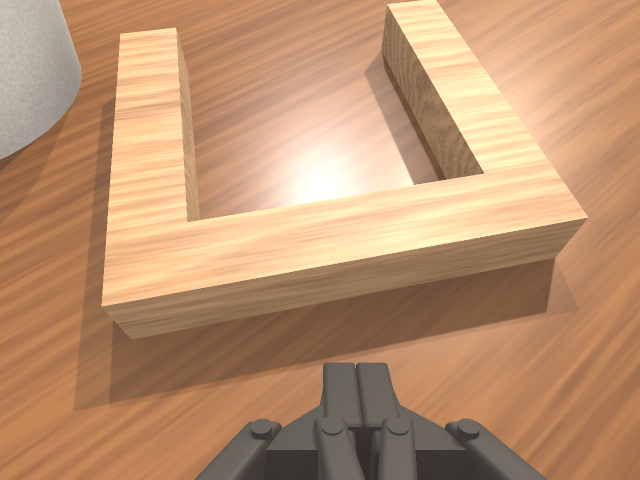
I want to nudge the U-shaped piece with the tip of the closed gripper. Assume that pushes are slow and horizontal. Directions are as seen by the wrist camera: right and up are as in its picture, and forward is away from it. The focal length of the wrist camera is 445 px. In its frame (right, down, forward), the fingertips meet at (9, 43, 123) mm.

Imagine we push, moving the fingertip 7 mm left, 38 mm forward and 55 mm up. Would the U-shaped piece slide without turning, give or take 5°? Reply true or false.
true
